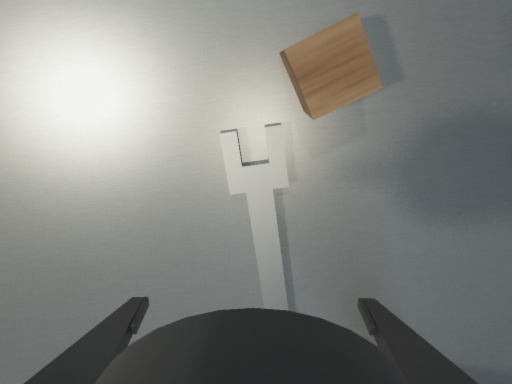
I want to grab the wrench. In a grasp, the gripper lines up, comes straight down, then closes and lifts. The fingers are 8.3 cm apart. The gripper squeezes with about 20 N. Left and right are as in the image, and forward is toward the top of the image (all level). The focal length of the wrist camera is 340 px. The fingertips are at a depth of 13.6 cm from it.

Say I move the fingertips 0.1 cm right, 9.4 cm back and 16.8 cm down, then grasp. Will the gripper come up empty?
No

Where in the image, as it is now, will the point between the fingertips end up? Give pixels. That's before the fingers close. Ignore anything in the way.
(256, 270)

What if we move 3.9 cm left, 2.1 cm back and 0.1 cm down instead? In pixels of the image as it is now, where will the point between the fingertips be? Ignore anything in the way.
(161, 341)

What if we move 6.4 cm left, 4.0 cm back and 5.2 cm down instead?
(144, 300)
